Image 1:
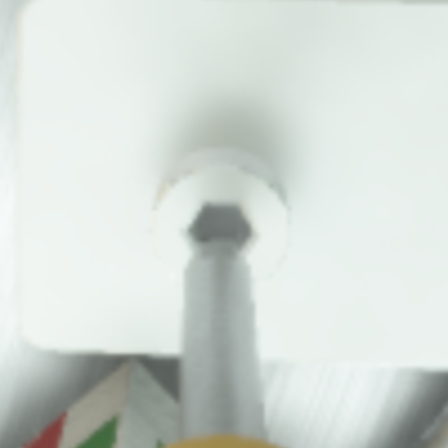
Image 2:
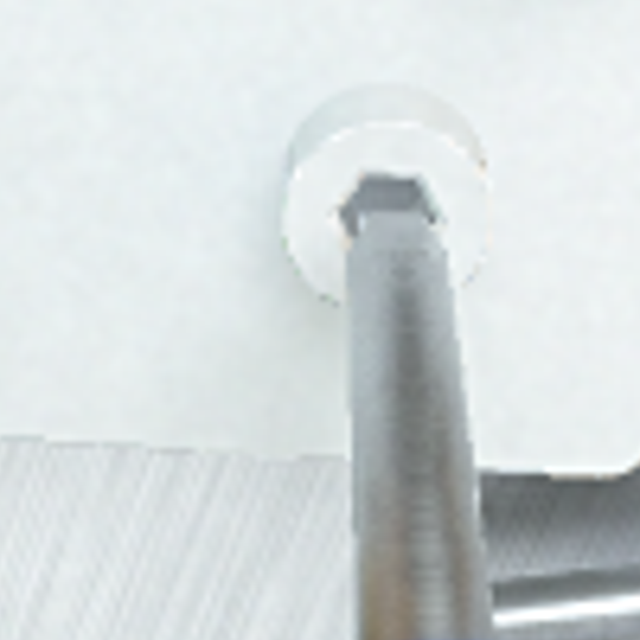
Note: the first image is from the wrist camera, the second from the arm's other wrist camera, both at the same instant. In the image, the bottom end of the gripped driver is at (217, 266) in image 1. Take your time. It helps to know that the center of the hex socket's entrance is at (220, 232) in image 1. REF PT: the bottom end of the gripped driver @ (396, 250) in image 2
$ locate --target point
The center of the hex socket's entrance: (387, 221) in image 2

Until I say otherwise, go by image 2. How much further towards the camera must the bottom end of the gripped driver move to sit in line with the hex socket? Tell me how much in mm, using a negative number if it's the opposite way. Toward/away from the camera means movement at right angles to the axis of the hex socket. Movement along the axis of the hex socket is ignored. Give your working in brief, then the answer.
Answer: Image 2: tip at (396, 250), hex socket at (387, 221)
Image 1: tip at (217, 266), hex socket at (220, 232)
Let g be the gap along the axis, d the offset away from image 2's camera, and s the offset to the right in image 2
s ≈ 0.7 mm
In image 2 it looks 2.9 mm out along the axis: 0.39 g + 0.92 d = 2.9
In image 1 it looks 5.1 mm out along the axis: 0.29 g - 0.96 d + 0.07 s = 5.1
Solving: g = 11.6 mm, d = -1.8 mm
=> -1.8

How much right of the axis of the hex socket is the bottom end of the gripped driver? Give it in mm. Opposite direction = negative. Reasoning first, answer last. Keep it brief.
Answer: Tip at (396, 250), hex socket at (387, 221)
Gap along the axis ≈ 11.6 mm
Pushed straight in, it lands at (393, 205)
Its miss has a component of 7.2 px right
Scale that way ≈ 9.67 px/mm
Offset = 7.2 / 9.67 = 0.7 mm
=> +0.7
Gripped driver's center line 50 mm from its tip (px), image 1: (220, 397)
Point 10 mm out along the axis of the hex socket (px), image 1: (221, 251)
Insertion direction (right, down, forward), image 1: [0.08, -0.34, 0.94]
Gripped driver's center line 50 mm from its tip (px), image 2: (416, 509)
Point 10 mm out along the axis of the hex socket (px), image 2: (390, 261)
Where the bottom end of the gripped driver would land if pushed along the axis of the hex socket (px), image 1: (217, 244)

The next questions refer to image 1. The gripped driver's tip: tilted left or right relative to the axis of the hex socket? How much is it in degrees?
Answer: 0°
